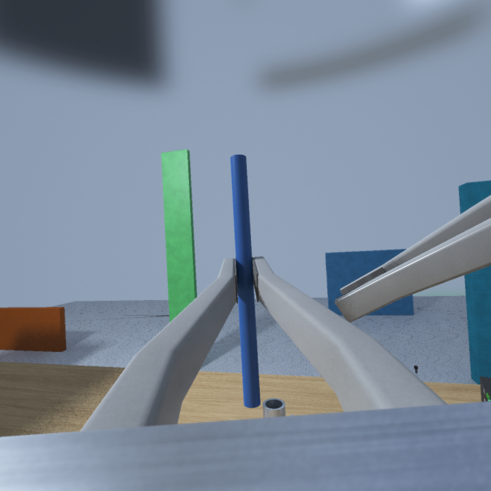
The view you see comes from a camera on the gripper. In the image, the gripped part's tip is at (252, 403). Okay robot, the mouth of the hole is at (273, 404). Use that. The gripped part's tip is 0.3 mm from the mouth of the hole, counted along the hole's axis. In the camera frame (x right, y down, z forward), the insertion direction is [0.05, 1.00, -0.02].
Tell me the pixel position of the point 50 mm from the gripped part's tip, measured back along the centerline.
(246, 306)
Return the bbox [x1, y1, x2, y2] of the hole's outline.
[265, 399, 282, 408]
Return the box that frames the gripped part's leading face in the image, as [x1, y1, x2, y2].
[243, 399, 260, 408]
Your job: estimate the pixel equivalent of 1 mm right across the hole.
2.0
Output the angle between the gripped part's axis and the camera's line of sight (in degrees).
65°
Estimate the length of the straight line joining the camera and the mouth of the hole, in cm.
17.1 cm
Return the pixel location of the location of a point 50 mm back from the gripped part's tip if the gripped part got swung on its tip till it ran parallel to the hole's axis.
(246, 306)
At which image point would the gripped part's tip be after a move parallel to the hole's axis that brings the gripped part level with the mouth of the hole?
(252, 404)
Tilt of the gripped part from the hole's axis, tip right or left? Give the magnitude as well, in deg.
0°
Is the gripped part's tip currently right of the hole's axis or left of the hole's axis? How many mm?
Left, 11.1 mm
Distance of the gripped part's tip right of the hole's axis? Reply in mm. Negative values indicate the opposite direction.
-11.1
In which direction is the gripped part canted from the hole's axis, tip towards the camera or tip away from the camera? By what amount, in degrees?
Towards, 2°
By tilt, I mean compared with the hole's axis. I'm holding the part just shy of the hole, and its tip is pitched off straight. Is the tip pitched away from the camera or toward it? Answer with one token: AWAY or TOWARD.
TOWARD
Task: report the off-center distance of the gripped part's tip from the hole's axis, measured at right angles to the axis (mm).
11.1 mm
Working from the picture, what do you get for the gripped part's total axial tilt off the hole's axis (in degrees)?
2°
